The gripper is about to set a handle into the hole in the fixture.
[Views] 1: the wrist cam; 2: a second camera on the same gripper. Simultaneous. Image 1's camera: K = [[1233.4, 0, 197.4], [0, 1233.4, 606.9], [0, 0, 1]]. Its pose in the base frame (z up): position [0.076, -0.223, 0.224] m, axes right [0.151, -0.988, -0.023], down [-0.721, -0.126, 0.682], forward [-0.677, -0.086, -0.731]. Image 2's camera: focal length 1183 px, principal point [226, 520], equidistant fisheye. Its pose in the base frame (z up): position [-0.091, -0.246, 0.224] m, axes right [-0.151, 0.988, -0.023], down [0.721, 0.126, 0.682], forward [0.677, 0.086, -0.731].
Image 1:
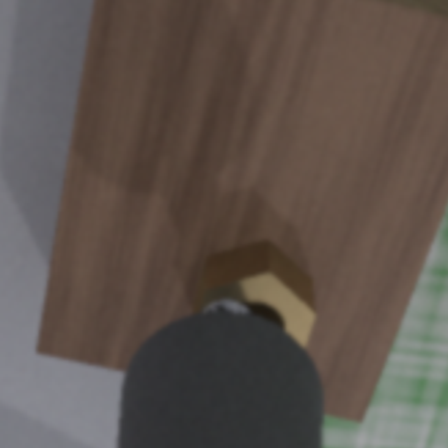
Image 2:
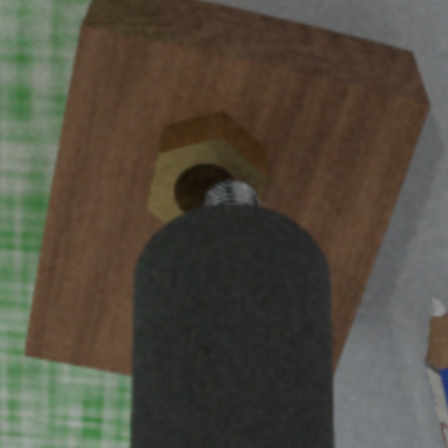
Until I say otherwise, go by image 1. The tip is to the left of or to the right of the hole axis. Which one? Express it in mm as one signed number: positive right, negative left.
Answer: -4
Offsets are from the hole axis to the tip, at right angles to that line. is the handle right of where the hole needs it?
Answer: no
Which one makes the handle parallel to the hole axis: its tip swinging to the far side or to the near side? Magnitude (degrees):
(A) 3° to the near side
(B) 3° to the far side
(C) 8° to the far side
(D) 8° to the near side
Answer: A
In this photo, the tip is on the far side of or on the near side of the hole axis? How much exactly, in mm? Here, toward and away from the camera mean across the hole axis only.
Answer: 1 mm to the near side
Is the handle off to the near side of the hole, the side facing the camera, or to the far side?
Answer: near
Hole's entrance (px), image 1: [252, 330]
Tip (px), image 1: [226, 325]
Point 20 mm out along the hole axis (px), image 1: [254, 410]
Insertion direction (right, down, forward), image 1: [0.02, -0.68, 0.73]
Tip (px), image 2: [231, 202]
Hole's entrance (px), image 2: [206, 192]
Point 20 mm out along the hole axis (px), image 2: [200, 261]
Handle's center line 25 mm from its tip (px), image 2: [232, 301]
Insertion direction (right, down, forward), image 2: [0.02, -0.68, 0.73]
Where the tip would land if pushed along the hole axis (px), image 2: [232, 200]
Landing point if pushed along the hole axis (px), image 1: [226, 322]
